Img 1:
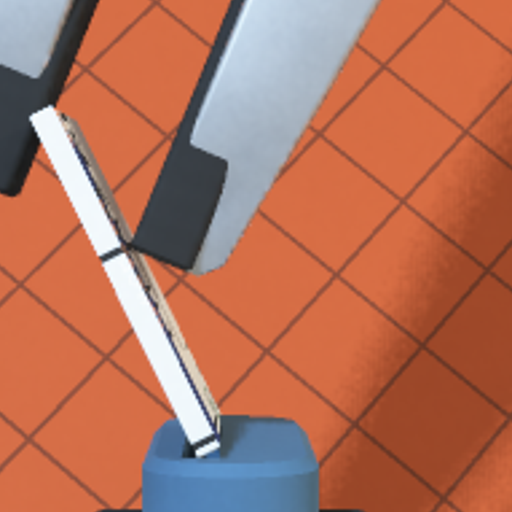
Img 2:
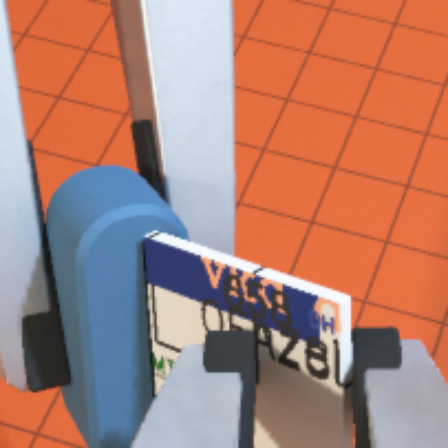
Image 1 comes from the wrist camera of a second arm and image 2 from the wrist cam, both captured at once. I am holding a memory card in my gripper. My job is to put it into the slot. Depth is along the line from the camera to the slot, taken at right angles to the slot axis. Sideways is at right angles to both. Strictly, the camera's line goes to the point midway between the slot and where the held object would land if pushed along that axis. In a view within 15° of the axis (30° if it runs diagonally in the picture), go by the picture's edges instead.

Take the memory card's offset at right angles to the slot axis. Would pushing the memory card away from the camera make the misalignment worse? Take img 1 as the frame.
No

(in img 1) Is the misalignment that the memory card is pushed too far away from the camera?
No

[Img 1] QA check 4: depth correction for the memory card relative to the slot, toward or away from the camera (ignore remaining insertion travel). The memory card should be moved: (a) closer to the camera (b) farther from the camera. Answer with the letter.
b

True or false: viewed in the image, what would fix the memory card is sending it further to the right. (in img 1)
False

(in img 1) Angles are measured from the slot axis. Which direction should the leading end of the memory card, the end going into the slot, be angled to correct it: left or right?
left
